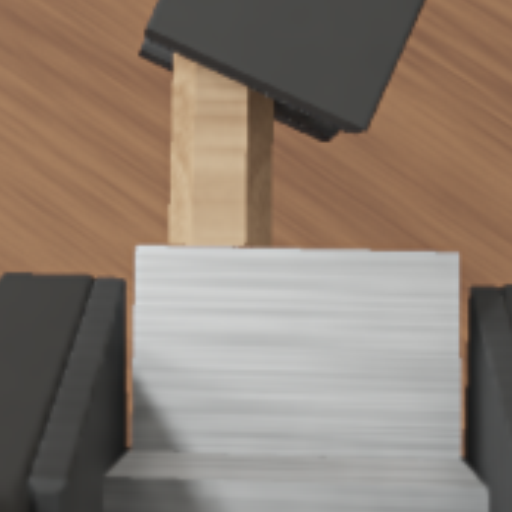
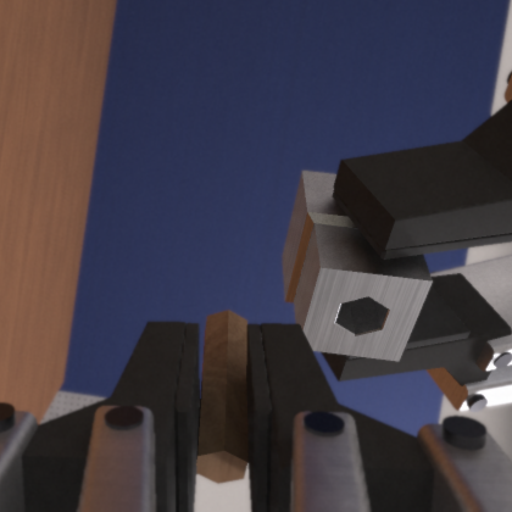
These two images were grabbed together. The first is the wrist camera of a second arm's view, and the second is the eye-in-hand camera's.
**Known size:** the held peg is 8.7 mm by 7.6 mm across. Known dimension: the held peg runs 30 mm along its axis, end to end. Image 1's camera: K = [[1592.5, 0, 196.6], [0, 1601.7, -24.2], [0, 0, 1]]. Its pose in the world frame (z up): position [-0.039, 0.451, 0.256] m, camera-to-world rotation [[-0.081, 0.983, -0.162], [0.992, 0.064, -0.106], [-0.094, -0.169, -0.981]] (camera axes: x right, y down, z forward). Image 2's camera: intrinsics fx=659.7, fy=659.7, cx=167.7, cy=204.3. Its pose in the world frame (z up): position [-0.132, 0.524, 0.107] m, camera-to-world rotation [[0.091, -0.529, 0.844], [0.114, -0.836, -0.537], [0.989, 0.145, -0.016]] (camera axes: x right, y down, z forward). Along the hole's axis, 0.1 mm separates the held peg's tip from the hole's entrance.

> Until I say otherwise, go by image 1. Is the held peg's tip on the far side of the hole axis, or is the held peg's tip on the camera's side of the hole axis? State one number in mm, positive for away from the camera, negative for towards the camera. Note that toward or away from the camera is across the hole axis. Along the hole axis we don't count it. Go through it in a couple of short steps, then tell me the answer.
Image 1: tip at [220, 245], hole at [296, 249]
Image 2: tip at [225, 326], hole at [361, 316]
Let g be the gap along the axis, d the offset away from image 1's camera, and s the offset to the right in image 1
s ≈ -5.9 mm
In image 1 it looks 0.2 mm out along the axis: 1.0 g = 0.2
In image 2 it looks -24.6 mm across the axis (right is positive): -0.94 d + 0.34 s = -24.6
Solving: g = 0.2 mm, d = 24.0 mm
Answer: 24.0
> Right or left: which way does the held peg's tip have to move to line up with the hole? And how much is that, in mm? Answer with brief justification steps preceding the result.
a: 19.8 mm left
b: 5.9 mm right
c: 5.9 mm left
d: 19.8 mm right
Tip at [220, 245], hole at [296, 249]
Gap along the axis ≈ 0.1 mm
Pushed straight in, it lands at [220, 247]
Its miss has a component of 75.8 px left
Scale that way ≈ 12.9 px/mm
Offset = 75.8 / 12.9 = 5.9 mm
Answer: b
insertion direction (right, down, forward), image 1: [-0.02, 0.99, -0.17]
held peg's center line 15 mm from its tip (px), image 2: [223, 390]
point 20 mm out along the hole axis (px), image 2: [379, 408]
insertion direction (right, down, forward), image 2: [0.10, -0.58, 0.81]
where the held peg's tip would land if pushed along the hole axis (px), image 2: [225, 325]
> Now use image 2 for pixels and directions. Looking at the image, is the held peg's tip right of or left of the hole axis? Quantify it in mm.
24.8 mm left
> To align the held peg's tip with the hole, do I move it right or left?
right
